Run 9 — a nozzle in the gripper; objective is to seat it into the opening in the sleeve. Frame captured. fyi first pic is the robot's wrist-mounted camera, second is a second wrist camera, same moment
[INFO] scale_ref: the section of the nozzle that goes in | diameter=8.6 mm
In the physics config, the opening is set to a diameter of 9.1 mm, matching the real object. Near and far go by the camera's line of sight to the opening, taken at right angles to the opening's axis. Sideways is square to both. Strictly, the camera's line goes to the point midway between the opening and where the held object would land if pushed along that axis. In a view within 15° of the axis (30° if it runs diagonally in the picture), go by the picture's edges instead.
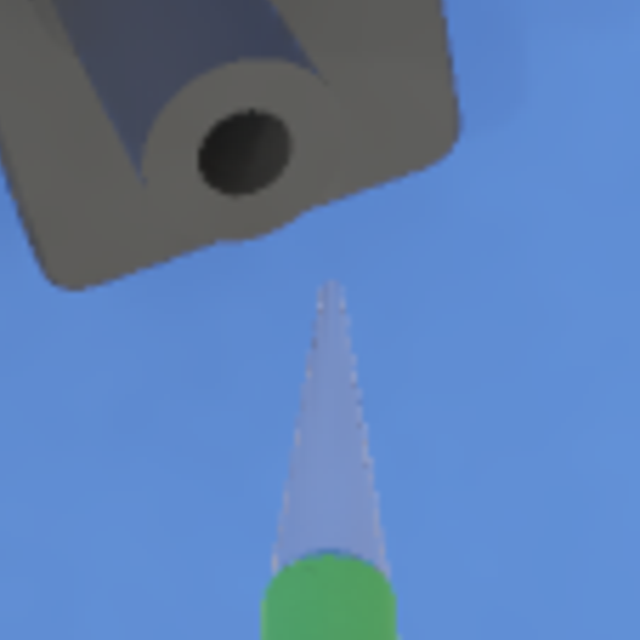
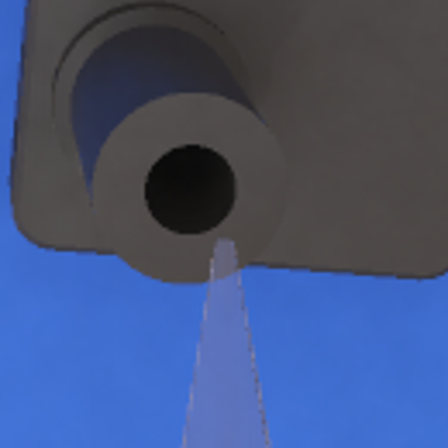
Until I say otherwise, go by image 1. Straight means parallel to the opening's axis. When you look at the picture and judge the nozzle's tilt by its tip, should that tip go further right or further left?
The tip should go further left.
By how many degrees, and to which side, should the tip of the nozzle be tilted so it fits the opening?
17° to the left
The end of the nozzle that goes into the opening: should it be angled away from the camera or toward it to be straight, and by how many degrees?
Toward the camera, 10°
